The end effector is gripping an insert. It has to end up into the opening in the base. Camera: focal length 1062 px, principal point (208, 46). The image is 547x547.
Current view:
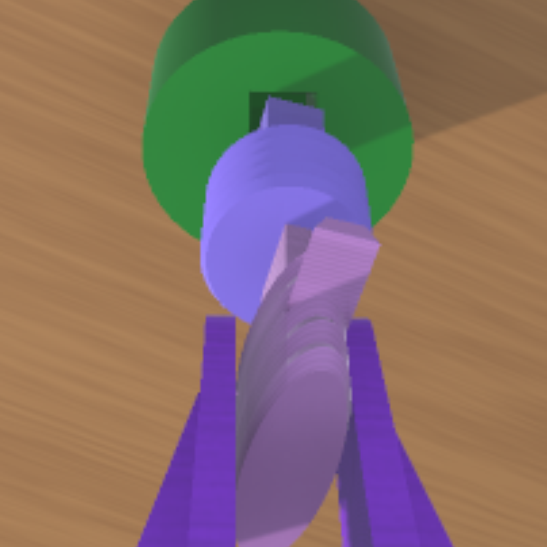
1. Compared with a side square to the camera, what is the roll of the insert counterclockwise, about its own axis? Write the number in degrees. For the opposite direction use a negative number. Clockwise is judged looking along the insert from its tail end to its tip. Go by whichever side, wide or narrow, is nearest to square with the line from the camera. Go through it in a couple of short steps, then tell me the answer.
Across its tip, its midline runs from (259, 128) to (310, 141)
Square to the camera, that would run from (258, 135) to (311, 134)
So it's rolled about 16° clockwise
Answer: -16
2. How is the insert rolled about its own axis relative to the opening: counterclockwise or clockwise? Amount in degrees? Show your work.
Across its tip, its midline runs from (259, 128) to (310, 141)
Matched to the opening, that would run from (258, 134) to (311, 135)
So it's rolled about 14° clockwise
Answer: Clockwise, 14°
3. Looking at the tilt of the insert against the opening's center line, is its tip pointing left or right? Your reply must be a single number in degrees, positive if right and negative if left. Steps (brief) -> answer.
Tip at (284, 134)
50 mm back along its center line: (288, 413)
If it were straight, that would be at (305, 434)
The difference has a component of 16.3 px left
At about 11.42 px/mm, that's 16.3 / 11.42 = 1.4 mm
Its tail end leans asin(1.4 / 50) = 2° that way, so its tip points right
Answer: 2
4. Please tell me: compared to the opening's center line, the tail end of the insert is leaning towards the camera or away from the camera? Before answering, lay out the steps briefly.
Tip at (284, 134)
50 mm back along its center line: (288, 413)
If it were straight, that would be at (305, 434)
The difference has a component of 21.7 px towards the camera
At about 8.31 px/mm, that's 21.7 / 8.31 = 2.6 mm
Its tail end leans asin(2.6 / 50) = 3° that way, so its tip points away from the camera
Answer: Towards
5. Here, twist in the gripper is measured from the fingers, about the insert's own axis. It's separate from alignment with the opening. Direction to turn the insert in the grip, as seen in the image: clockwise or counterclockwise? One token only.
counterclockwise
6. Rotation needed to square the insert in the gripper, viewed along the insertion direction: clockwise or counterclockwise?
Counterclockwise
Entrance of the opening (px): (282, 131)
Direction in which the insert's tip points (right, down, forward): [0.06, -0.41, 0.91]
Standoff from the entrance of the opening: 0.5 mm
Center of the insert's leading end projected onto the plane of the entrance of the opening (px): (284, 132)
